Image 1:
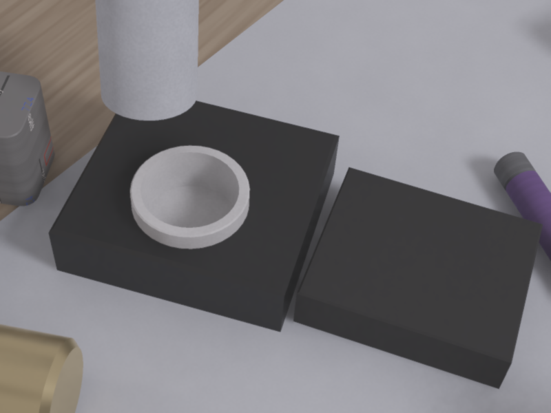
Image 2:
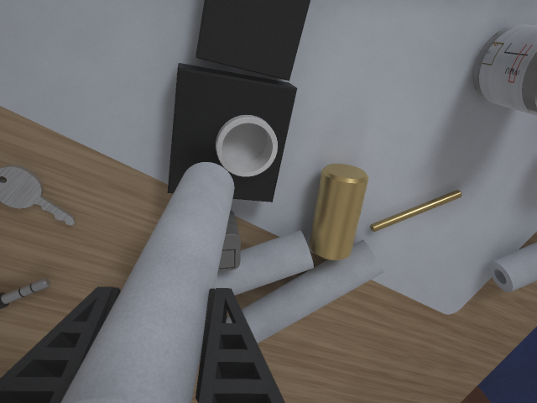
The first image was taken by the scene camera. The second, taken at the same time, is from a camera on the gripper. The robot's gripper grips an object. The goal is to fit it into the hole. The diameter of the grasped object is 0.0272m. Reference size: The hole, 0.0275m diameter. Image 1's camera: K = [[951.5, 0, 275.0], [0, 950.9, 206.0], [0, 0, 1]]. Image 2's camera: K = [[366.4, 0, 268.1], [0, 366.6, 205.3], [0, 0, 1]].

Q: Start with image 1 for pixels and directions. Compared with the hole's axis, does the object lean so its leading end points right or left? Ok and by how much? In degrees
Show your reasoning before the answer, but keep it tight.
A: Leading end at (149,93)
20 mm back along its center line: (148,31)
If it were straight, that would be at (145,39)
The difference has a component of 3.0 px right
At about 3.74 px/mm, that's 3.0 / 3.74 = 0.8 mm
Its rear end leans asin(0.8 / 20) = 2° that way, so its leading end points left
Final answer: Left, 2°
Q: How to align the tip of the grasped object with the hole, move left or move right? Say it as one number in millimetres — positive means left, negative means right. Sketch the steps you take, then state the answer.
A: Leading end at (149,93), hole at (190,188)
Gap along the axis ≈ 13.0 mm
Pushed straight in, it lands at (151,124)
Its miss has a component of 34.6 px left
Scale that way ≈ 3.5 px/mm
Offset = 34.6 / 3.5 = 9.9 mm
Final answer: -9.9
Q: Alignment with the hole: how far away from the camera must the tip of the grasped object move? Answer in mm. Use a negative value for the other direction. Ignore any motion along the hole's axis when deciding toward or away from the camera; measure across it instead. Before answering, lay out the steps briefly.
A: Image 1: leading end at (149,93), hole at (190,188)
Image 2: leading end at (208,186), hole at (247,148)
Let g be the gap along the axis, d the offset away from image 1's camera, and s the offset to the right in image 1
s ≈ -9.9 mm
In image 1 it looks 27.6 mm out along the axis: 0.64 g + 0.77 d + 0.02 s = 27.6
In image 2 it looks -26.8 mm across the axis (right is positive): -0.98 d + 0.18 s = -26.8
Solving: g = 12.7 mm, d = 25.5 mm
Final answer: -25.5
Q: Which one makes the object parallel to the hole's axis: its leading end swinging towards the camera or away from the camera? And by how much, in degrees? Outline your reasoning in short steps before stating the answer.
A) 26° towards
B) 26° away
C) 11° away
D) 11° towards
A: If it were straight, the object would be seen about 46° from end-on
It's seen about 57° from end-on
Its rear end leans 57 - 46 = 11° away from the camera, so its leading end points towards the camera
Final answer: C
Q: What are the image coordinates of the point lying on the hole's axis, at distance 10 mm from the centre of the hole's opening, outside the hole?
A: (189,165)
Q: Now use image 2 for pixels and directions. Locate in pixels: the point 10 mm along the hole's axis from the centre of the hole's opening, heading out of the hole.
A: (250,154)
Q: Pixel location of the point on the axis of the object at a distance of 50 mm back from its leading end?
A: (188,239)
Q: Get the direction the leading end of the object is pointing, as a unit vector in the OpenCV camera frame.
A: [0.00, -0.46, 0.89]
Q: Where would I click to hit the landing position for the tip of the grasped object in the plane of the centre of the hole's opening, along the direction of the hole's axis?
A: (206,177)
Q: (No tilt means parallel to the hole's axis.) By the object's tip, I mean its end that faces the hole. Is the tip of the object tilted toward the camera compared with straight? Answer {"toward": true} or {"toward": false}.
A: {"toward": false}
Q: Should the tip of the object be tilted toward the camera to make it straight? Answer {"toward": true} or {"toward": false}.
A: {"toward": true}
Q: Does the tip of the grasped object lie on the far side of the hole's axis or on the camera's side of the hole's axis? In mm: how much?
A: Far side, 9.9 mm
